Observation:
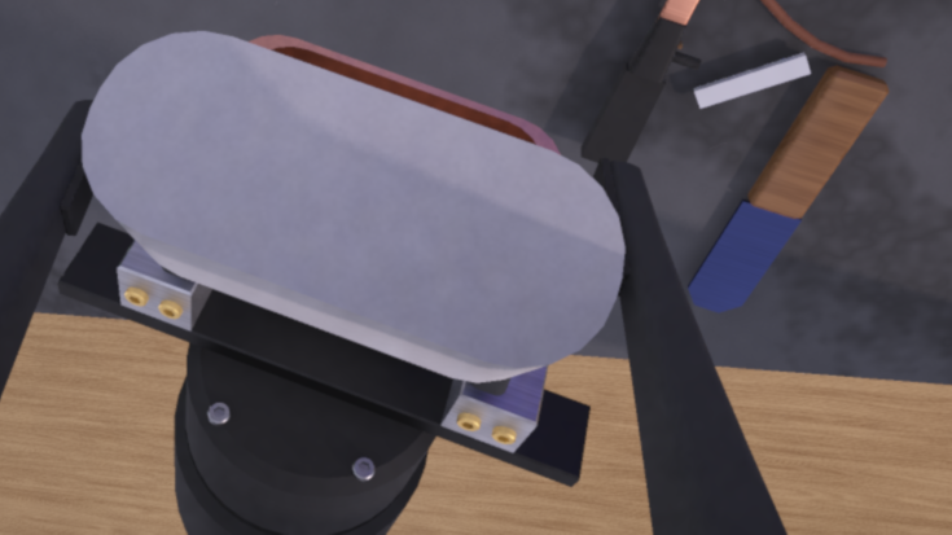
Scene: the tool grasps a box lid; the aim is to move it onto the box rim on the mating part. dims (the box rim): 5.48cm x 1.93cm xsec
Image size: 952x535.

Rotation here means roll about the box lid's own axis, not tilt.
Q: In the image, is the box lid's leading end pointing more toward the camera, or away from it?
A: away
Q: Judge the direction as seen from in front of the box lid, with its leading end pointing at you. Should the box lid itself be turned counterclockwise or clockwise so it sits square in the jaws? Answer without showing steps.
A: clockwise
